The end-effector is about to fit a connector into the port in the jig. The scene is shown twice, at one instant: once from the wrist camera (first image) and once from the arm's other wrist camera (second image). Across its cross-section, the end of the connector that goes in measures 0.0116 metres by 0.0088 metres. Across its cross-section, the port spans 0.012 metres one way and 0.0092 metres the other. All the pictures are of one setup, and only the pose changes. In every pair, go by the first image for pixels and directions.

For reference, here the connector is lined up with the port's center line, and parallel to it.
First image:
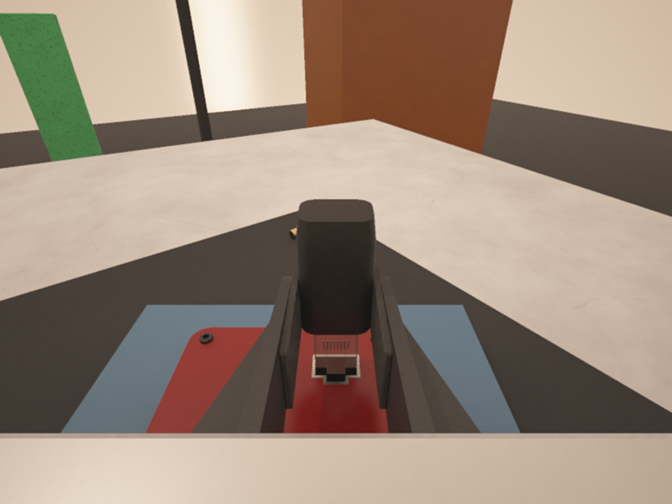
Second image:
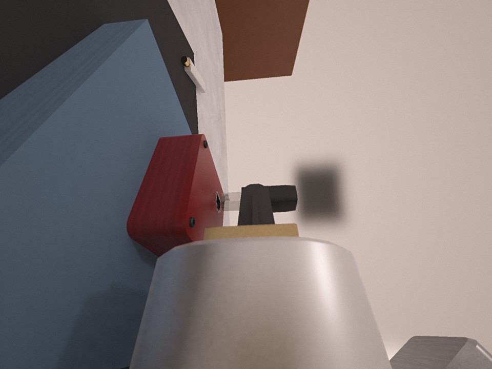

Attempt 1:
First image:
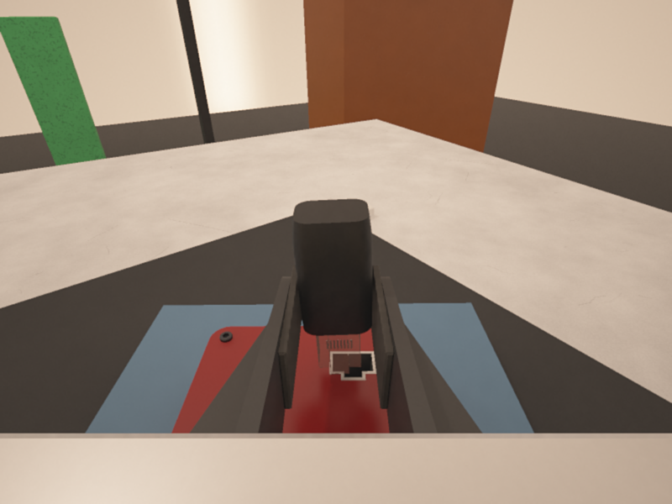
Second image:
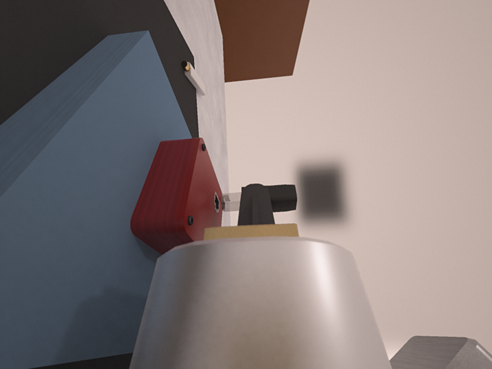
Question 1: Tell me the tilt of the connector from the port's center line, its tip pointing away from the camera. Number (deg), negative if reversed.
0
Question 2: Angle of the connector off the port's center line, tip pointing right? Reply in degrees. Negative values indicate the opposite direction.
2
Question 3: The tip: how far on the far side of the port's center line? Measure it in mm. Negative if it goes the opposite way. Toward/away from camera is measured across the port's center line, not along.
-3
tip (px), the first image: (339, 358)
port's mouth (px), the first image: (352, 362)
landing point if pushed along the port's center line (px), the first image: (339, 370)

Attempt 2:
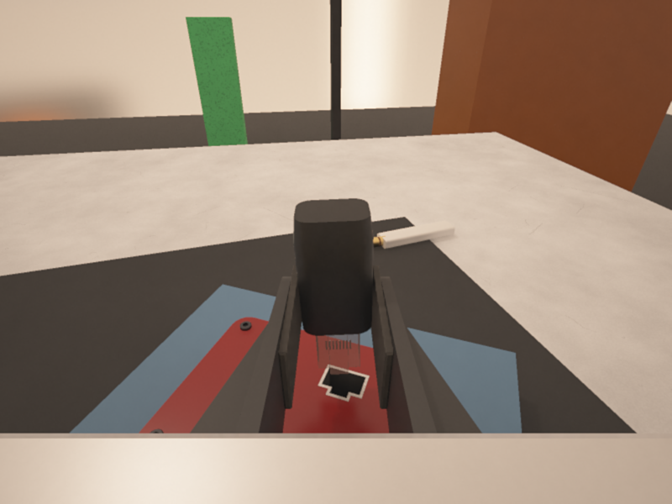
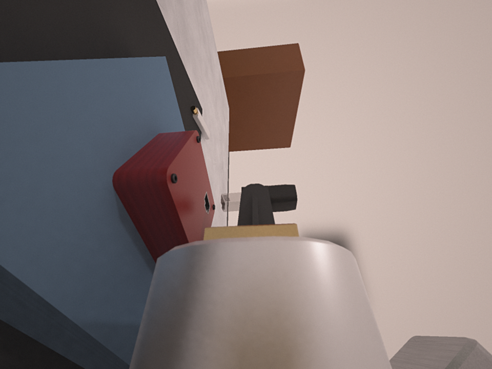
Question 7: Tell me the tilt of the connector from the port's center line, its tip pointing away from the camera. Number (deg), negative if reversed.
0
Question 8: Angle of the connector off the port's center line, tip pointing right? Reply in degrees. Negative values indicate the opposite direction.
2
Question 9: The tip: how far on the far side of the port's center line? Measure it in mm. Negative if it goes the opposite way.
-2
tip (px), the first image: (338, 359)
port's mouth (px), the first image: (343, 380)
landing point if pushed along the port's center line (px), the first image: (338, 384)

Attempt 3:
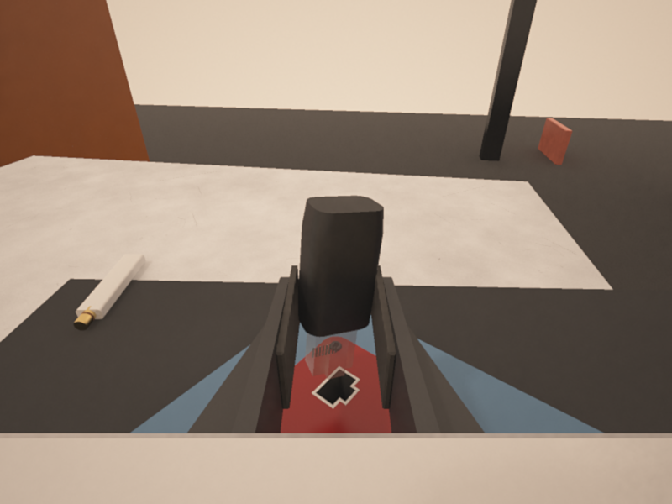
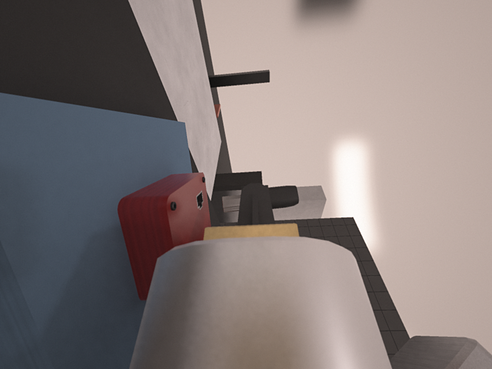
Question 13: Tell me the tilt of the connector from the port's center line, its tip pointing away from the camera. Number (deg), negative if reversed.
-7
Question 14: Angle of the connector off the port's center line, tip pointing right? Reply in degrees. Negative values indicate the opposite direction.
-5
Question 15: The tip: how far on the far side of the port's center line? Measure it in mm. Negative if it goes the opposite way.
-6
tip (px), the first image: (328, 364)
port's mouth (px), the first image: (336, 386)
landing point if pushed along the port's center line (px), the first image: (329, 401)

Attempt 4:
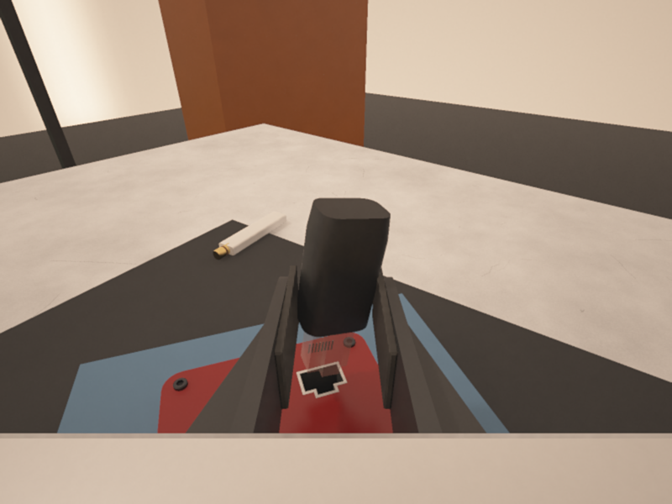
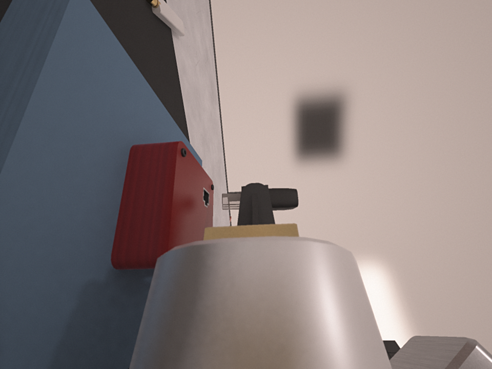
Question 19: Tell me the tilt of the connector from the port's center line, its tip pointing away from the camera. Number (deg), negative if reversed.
-3
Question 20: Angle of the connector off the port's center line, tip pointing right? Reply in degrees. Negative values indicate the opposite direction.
-9
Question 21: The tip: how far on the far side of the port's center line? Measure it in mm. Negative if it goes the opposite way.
-3
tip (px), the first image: (323, 361)
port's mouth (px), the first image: (321, 377)
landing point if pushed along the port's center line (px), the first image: (324, 385)
